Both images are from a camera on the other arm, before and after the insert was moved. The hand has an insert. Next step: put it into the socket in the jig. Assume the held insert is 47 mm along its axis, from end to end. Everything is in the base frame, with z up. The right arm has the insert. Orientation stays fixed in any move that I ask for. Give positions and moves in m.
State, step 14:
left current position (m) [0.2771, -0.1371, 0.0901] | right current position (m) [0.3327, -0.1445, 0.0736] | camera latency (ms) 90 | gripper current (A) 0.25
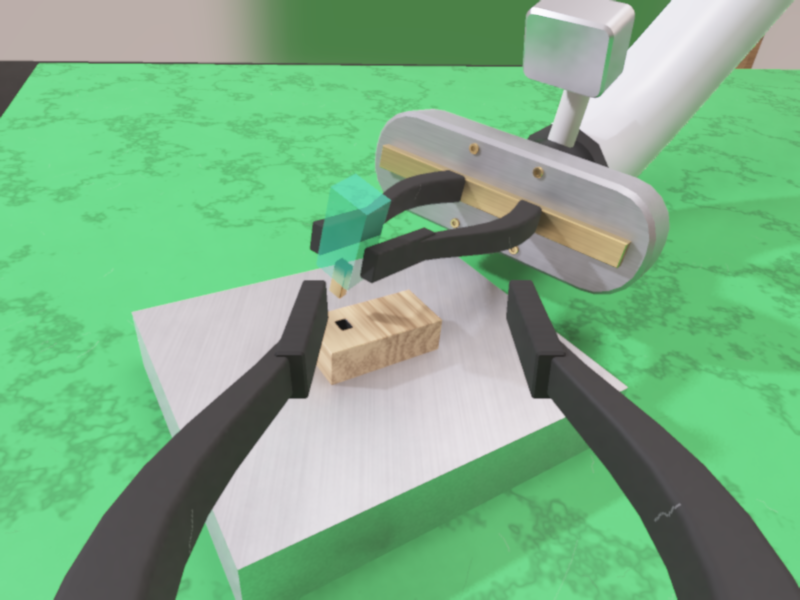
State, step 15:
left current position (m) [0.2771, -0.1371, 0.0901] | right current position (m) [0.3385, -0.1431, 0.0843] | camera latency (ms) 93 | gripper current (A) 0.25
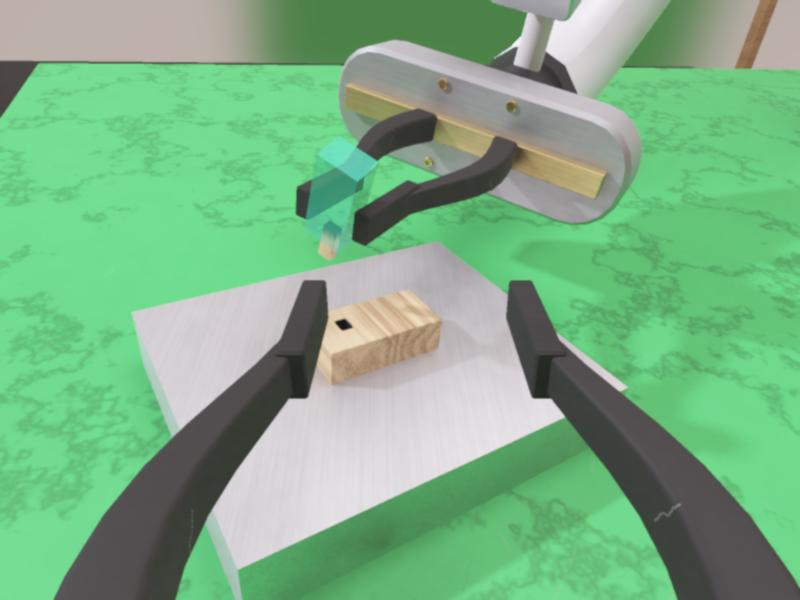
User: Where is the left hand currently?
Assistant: [0.2771, -0.1371, 0.0901]
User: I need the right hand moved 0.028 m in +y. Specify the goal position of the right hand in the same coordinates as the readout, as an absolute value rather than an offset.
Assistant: [0.3385, -0.1151, 0.0843]
